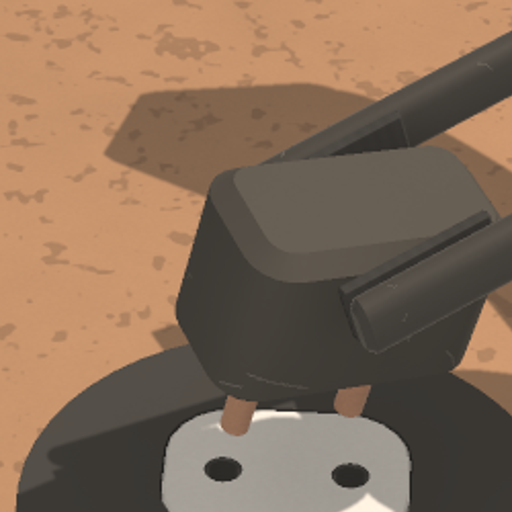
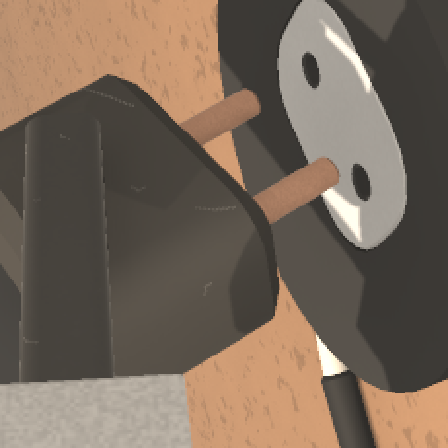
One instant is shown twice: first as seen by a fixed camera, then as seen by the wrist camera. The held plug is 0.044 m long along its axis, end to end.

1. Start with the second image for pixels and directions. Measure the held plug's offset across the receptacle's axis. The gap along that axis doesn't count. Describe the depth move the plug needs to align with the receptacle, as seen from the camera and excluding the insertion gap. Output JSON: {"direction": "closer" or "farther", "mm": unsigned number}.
{"direction": "farther", "mm": 2.5}
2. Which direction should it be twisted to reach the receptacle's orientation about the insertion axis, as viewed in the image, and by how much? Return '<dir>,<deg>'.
clockwise,28
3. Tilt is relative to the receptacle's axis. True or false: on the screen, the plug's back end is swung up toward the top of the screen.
False
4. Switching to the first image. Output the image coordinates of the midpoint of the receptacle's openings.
[286, 472]
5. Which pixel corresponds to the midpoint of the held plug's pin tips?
[290, 418]
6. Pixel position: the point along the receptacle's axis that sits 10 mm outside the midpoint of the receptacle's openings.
[288, 420]
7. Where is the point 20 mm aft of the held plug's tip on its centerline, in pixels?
[323, 321]
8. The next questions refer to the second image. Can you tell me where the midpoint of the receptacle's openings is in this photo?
[335, 124]
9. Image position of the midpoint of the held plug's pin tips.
[291, 132]
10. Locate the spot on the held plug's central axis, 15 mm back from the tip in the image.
[204, 182]
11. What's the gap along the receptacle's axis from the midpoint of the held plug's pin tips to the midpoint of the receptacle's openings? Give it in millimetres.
8.3 mm
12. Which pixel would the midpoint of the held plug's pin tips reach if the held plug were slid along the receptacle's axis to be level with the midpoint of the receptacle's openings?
[341, 118]
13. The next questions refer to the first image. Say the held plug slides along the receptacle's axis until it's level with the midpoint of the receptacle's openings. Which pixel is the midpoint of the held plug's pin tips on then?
[289, 461]
